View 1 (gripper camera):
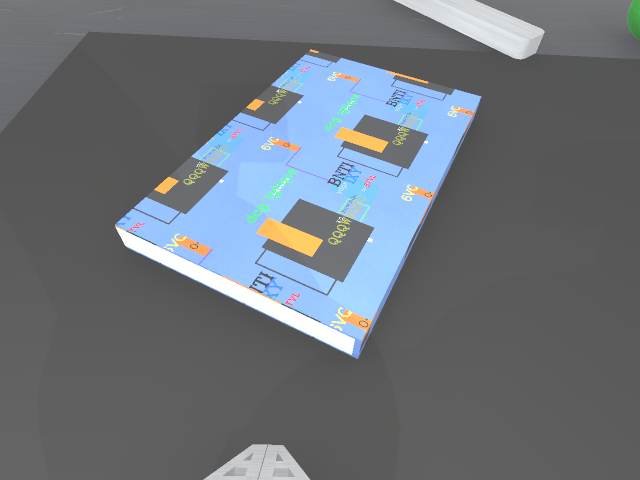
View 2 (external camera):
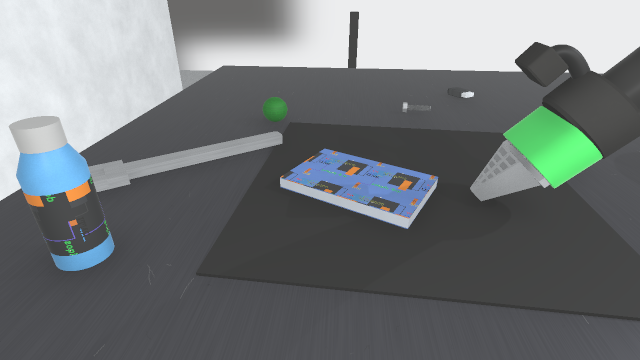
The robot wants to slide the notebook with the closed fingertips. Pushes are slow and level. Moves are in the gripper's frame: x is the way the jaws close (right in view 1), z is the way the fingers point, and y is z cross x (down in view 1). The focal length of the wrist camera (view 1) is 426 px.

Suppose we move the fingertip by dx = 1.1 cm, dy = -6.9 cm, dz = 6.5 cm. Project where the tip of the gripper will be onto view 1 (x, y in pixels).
[316, 202]

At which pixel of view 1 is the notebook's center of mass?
[327, 161]

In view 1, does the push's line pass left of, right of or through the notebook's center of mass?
Through it

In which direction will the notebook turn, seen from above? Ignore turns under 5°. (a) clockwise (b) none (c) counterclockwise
b

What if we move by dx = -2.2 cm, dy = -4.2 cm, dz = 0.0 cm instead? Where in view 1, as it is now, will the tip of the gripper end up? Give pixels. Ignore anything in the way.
[176, 306]
